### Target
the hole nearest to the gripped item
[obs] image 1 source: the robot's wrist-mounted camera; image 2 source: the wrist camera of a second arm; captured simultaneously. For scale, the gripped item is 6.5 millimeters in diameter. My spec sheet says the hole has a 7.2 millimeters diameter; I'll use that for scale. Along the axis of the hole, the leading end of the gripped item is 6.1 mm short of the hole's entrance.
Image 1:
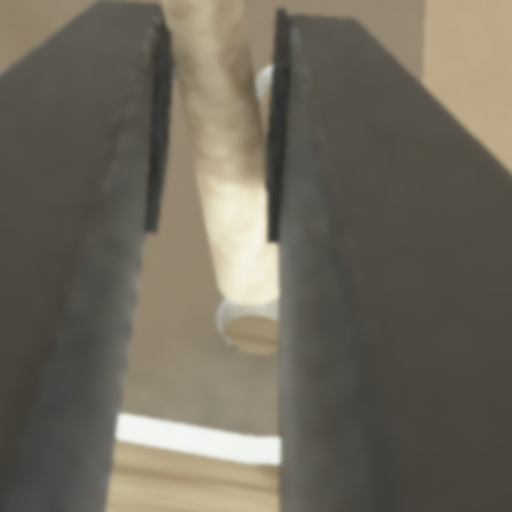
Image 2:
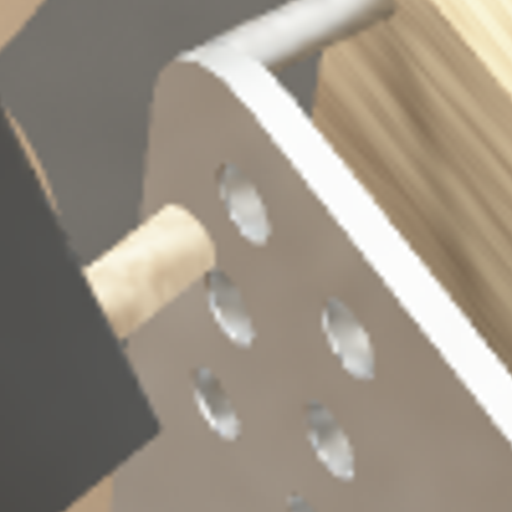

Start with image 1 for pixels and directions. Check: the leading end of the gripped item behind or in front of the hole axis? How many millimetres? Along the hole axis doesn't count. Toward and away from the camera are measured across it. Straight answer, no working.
in front, 0.3 mm

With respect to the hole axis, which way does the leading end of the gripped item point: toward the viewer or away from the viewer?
toward

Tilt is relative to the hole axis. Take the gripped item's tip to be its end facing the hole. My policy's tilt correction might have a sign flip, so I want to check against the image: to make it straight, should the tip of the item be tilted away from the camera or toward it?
The tip should be tilted away from the camera.

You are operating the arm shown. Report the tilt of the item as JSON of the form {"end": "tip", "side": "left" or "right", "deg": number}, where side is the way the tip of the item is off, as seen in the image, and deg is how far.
{"end": "tip", "side": "right", "deg": 11}
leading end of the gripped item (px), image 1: [253, 278]
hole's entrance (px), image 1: [258, 320]
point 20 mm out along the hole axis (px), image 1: [272, 170]
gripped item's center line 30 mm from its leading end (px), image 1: [205, 20]
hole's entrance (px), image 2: [243, 203]
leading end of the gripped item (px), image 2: [189, 236]
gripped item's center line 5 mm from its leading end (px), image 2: [147, 269]
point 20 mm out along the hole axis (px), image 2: [47, 298]
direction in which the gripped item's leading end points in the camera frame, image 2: [0.71, -0.58, 0.40]
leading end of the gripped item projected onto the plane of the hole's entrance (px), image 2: [248, 207]
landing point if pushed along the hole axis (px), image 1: [249, 321]

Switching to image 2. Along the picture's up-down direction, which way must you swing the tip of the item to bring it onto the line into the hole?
Downward

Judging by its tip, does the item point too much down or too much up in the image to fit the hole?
up
